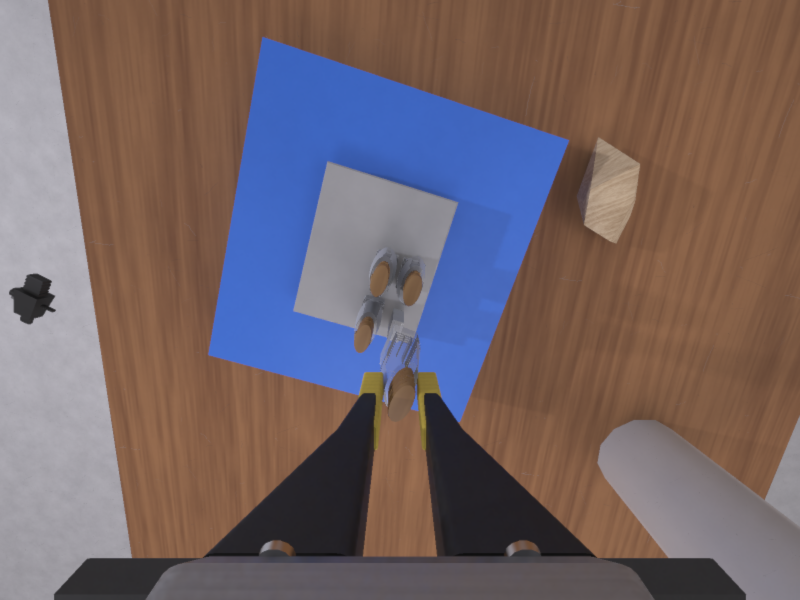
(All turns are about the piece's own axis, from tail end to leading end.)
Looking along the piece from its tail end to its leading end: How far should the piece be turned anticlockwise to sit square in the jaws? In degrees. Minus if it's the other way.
23
